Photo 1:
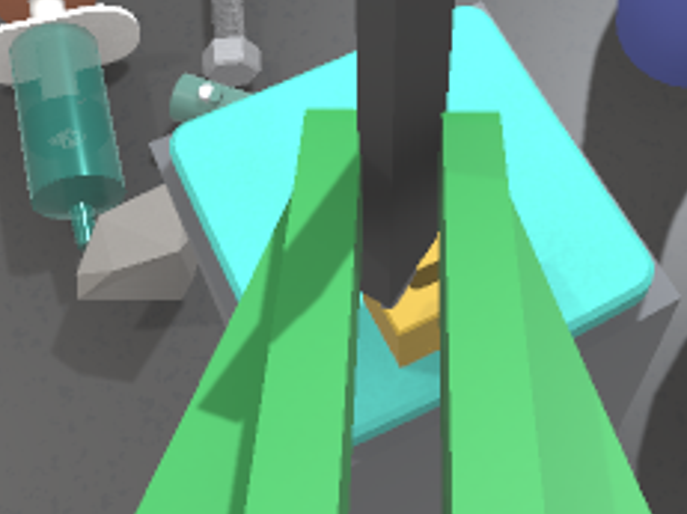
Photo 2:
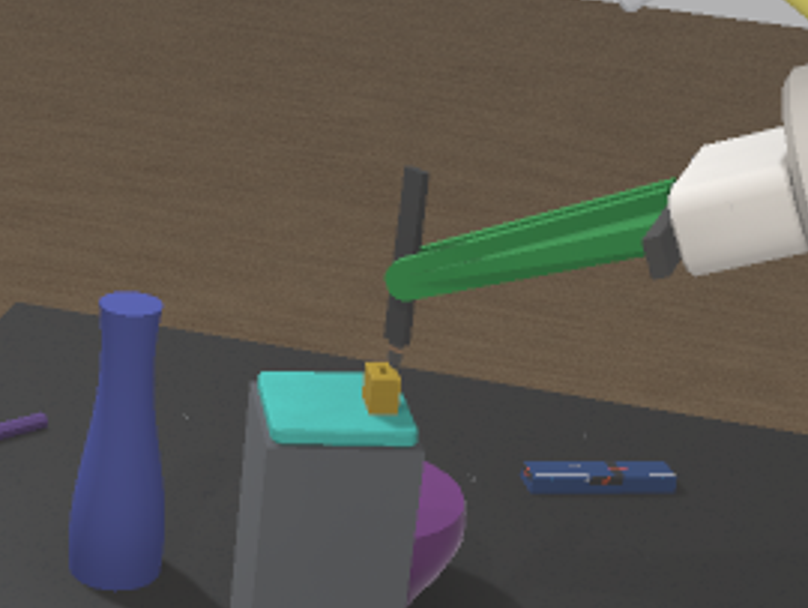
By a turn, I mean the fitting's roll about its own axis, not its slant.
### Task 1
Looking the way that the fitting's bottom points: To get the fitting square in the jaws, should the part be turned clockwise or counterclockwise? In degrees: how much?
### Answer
counterclockwise, 30.4°
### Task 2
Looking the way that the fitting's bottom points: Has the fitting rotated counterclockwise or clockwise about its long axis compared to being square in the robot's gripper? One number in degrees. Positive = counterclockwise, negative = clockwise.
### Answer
-30.4
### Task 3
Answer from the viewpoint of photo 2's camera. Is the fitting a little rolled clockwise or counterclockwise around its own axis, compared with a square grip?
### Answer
clockwise
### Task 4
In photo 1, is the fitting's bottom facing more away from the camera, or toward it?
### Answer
away
